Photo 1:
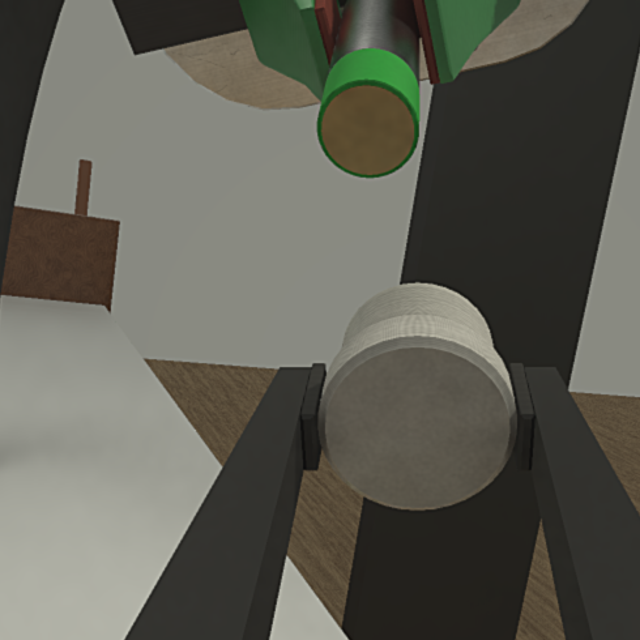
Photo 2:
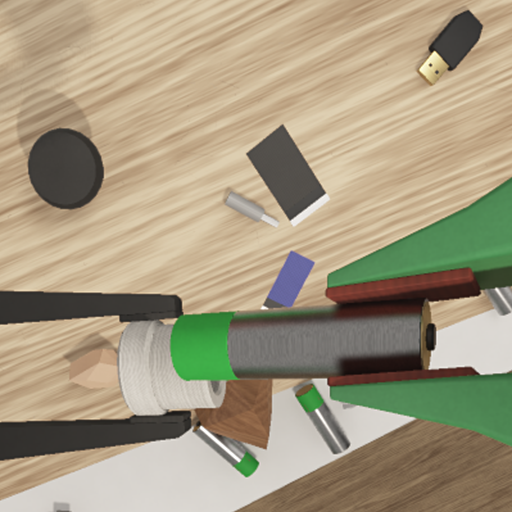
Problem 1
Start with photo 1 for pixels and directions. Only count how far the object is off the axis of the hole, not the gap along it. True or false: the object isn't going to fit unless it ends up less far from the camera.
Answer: False
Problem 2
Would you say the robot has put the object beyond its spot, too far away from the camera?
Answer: No
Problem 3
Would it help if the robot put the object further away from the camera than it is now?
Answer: Yes
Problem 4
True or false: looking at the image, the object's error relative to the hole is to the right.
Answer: False
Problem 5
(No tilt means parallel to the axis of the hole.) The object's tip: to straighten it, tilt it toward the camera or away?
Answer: Toward, by 11°.
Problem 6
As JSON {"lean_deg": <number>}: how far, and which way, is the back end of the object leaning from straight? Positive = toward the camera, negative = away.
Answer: {"lean_deg": 11}
